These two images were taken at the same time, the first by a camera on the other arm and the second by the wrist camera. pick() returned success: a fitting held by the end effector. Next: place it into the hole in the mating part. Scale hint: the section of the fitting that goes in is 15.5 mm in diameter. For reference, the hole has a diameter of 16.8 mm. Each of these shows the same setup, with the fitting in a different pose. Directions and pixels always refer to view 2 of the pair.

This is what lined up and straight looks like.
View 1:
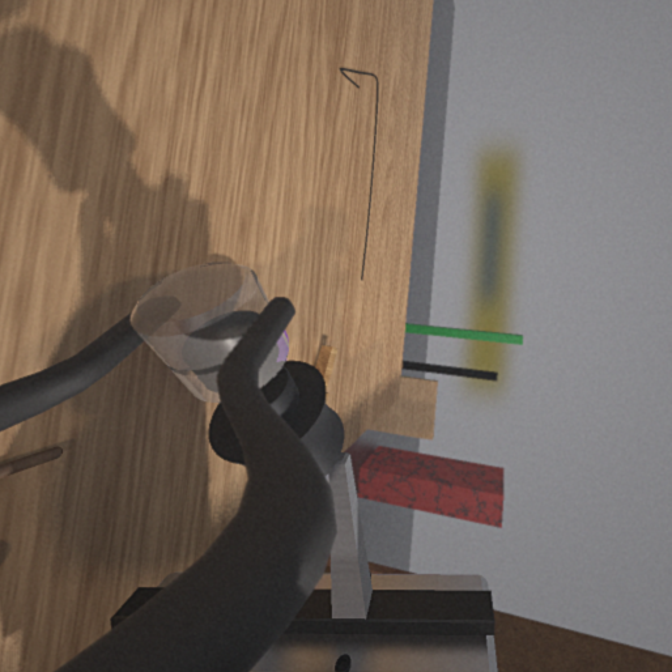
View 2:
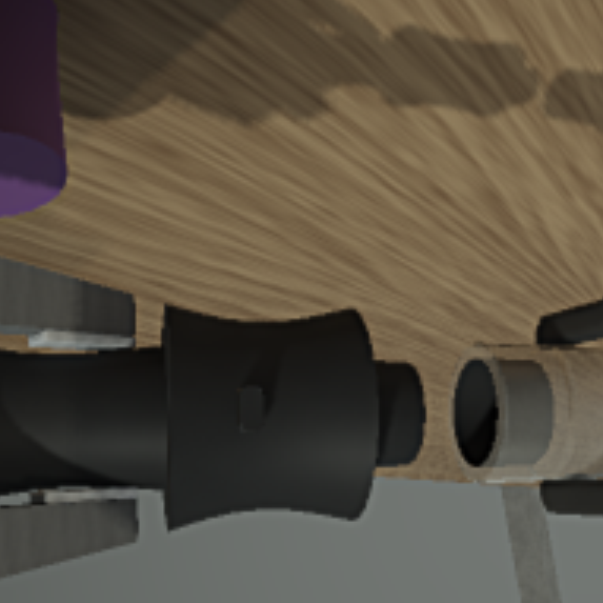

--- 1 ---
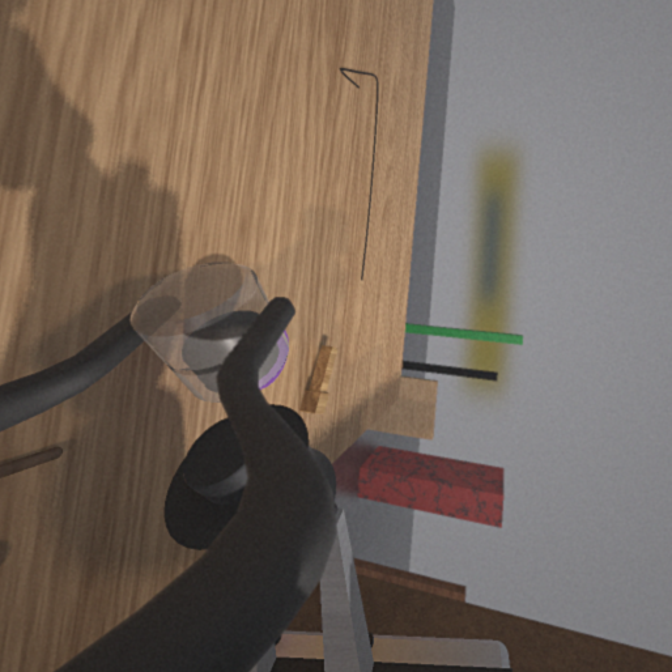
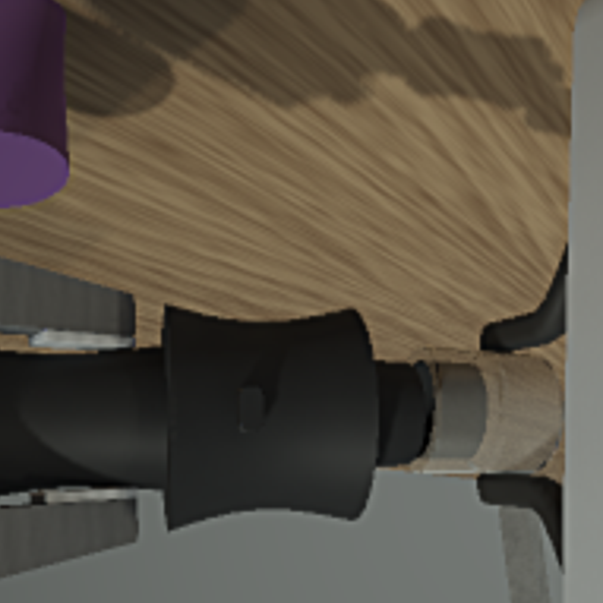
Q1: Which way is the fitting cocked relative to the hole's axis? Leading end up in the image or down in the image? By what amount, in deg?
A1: Up, 2°
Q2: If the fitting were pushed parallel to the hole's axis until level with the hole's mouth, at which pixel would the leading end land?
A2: (455,415)

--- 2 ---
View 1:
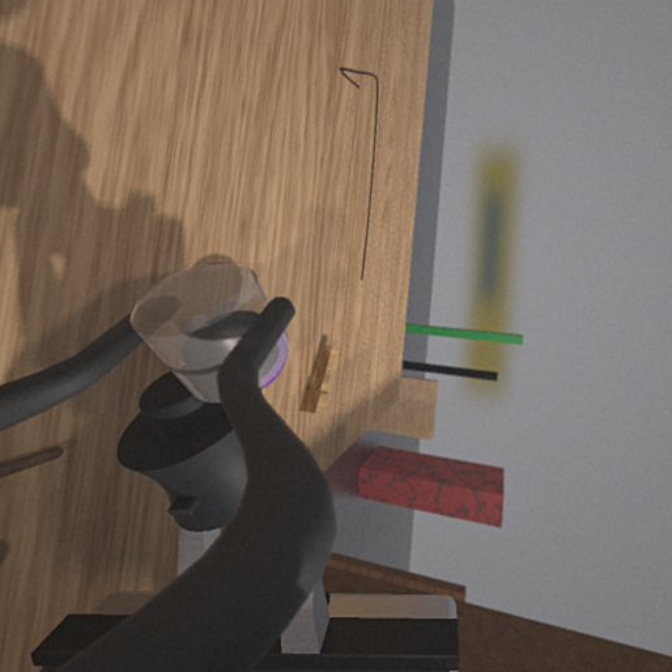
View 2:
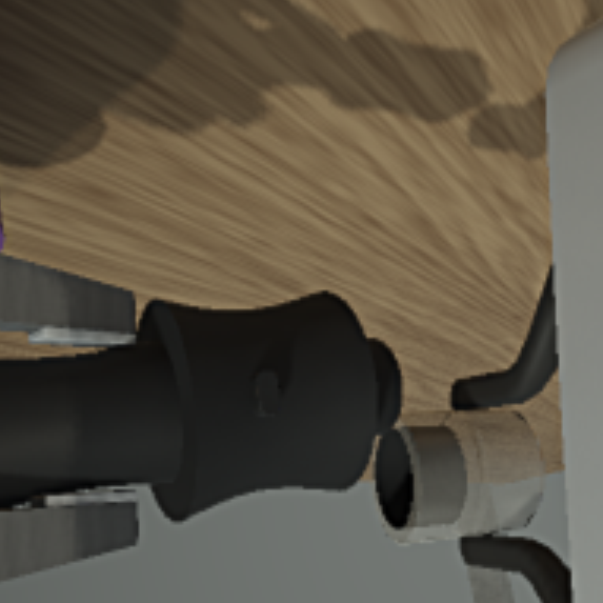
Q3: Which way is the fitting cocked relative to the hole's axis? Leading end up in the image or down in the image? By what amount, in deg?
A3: Up, 4°
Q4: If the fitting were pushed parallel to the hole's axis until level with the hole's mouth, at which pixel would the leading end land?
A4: (397,385)
